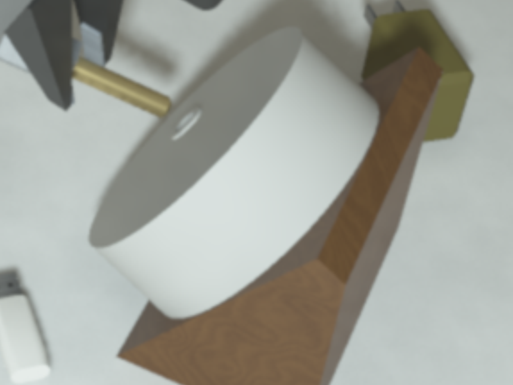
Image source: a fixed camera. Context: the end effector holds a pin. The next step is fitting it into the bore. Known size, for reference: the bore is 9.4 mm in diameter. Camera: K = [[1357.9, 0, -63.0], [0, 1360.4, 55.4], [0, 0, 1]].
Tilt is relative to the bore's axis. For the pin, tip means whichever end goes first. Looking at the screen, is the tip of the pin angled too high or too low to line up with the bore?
Too high
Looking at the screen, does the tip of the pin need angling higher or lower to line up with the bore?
Lower
